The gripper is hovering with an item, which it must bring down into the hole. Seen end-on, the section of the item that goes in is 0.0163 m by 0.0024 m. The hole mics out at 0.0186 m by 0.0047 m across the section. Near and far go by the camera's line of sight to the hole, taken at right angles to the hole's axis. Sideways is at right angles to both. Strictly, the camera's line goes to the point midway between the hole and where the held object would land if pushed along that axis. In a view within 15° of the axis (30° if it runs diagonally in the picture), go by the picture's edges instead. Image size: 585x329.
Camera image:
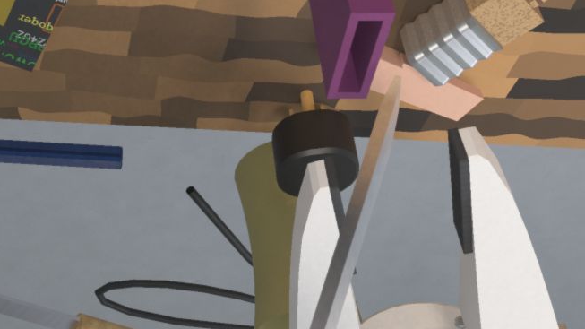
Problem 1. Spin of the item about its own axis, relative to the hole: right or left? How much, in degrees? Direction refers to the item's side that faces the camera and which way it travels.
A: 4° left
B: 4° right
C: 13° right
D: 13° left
D

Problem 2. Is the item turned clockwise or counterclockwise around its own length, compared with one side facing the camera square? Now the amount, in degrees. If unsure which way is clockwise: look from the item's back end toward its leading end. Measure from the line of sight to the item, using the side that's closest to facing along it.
7° counterclockwise

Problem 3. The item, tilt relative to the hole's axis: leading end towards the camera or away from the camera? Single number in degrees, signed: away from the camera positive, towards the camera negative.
-7

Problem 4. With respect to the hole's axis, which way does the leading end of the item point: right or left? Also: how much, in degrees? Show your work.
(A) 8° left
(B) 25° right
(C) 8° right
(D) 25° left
Leading end at (396, 93)
30 mm back along its center line: (353, 232)
If it were straight, that would be at (428, 220)
The difference has a component of 76.7 px left
At about 6.0 px/mm, that's 76.7 / 6.0 = 12.8 mm
Its back end leans asin(12.8 / 30) = 25° that way, so its leading end points right
Answer: B

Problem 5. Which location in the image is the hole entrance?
(359, 58)

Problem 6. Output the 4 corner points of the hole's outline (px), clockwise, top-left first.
(358, 20), (383, 20), (359, 92), (337, 92)

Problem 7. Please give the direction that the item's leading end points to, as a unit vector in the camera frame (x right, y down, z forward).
[0.35, -0.90, 0.27]

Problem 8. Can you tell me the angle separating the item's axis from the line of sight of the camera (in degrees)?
58

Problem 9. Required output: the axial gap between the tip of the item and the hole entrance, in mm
9.6

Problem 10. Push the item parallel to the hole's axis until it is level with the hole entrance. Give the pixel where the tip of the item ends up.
(388, 57)

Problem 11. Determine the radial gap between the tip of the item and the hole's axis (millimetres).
5.7
